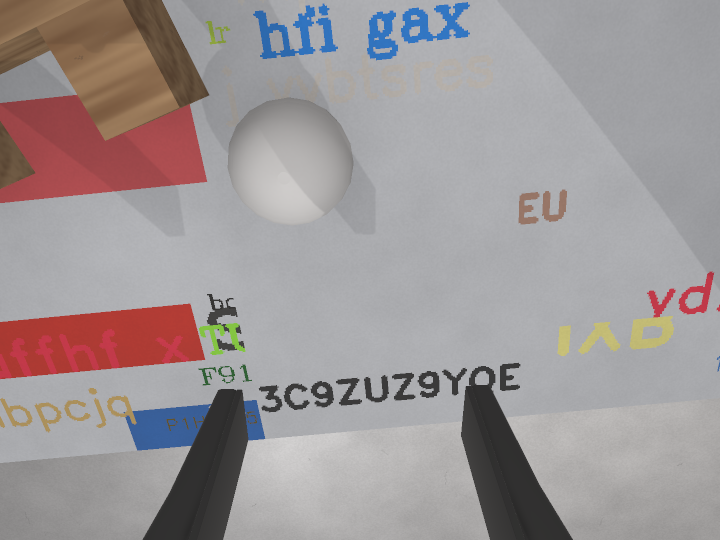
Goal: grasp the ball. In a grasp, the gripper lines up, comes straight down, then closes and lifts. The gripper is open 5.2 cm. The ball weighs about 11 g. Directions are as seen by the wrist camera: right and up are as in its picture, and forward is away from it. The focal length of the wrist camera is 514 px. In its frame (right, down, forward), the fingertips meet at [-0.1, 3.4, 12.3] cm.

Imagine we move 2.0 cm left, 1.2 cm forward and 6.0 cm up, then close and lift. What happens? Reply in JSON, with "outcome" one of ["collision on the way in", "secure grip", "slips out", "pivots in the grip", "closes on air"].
{"outcome": "secure grip"}

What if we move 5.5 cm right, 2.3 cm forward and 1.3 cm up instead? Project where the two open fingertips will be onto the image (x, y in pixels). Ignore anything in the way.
[458, 345] and [639, 342]

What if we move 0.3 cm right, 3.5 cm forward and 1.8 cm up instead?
[282, 322] and [451, 319]

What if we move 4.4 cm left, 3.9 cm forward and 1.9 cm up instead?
[133, 320] and [299, 317]
